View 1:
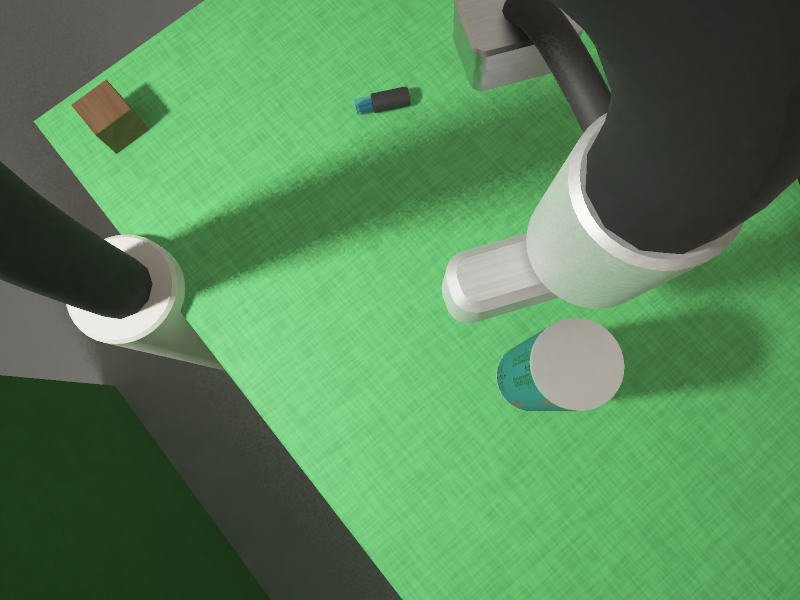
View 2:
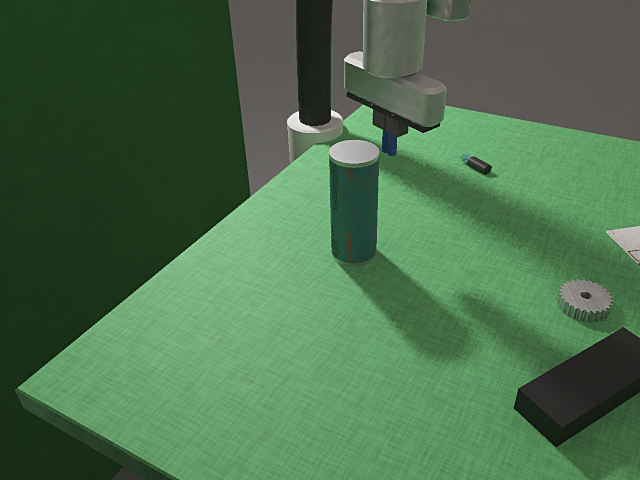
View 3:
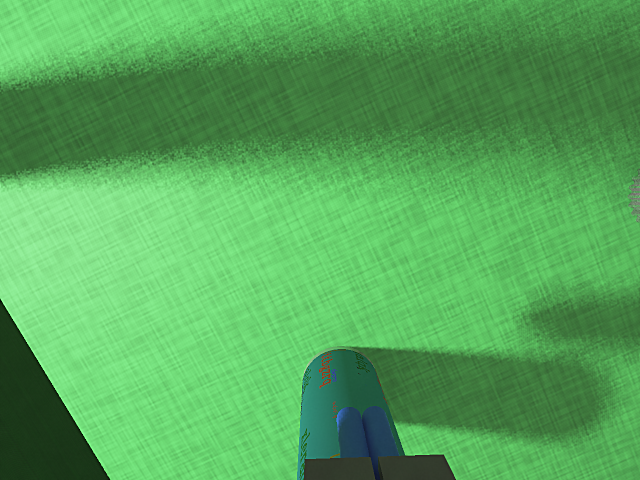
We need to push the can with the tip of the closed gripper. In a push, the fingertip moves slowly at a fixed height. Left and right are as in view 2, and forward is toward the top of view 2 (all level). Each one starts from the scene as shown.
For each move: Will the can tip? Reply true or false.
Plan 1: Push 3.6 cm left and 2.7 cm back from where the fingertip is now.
true
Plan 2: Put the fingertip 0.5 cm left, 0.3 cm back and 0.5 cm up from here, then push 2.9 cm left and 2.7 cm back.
true
